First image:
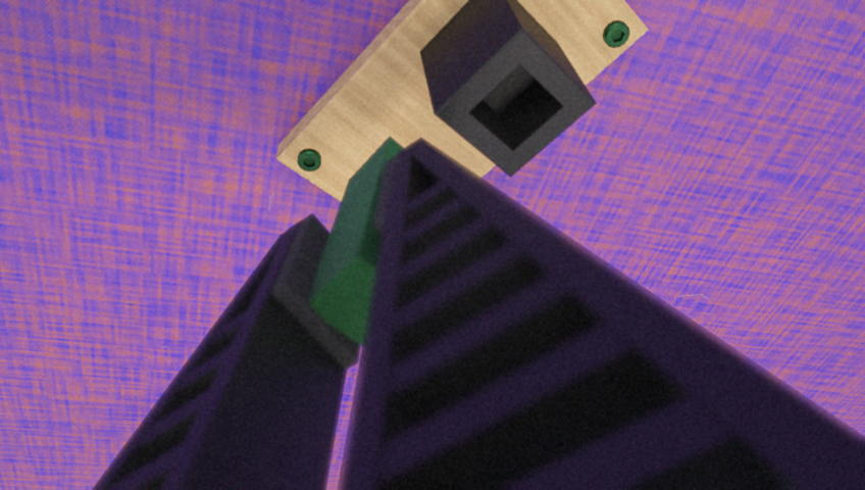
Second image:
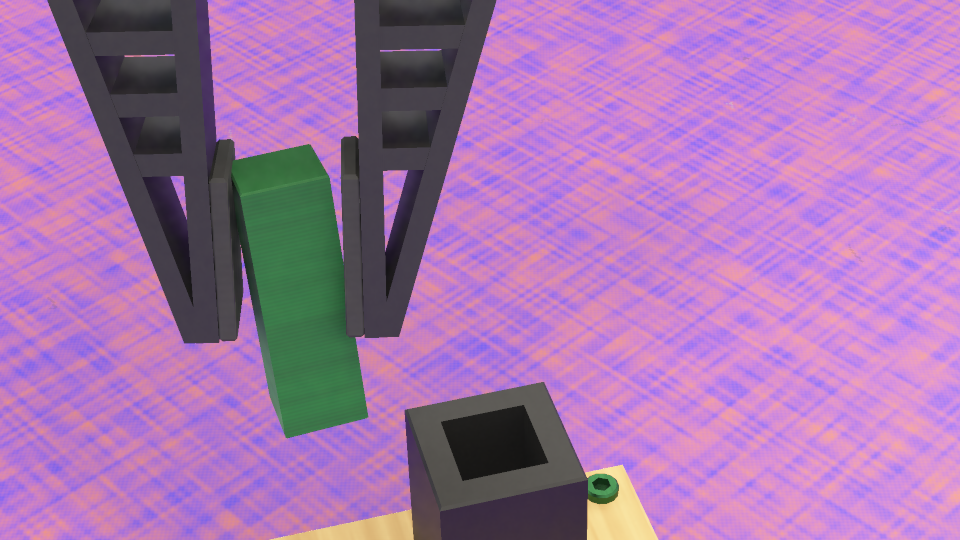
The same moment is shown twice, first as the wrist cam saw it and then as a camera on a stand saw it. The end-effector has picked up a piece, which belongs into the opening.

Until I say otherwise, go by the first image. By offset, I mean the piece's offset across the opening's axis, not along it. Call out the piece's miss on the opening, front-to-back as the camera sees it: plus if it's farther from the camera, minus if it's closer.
+4.5 mm
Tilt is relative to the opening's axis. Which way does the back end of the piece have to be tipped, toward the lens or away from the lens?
Away from the lens
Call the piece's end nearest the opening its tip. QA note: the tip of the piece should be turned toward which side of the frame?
Left
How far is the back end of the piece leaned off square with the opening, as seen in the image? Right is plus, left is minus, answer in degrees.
-8°
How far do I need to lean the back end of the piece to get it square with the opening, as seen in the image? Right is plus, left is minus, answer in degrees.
8°
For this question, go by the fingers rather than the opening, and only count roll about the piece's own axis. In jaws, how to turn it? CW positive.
+13°
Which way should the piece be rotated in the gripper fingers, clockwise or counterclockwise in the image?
Clockwise
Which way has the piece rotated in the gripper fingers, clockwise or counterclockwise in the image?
Counterclockwise
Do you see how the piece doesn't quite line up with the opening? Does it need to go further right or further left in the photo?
It needs to go further right.
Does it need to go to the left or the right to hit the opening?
right
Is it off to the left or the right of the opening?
left
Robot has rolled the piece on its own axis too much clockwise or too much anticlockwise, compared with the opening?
anticlockwise
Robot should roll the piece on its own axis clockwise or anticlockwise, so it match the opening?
clockwise
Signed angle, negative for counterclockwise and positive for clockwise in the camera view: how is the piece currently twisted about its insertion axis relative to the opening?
-2°
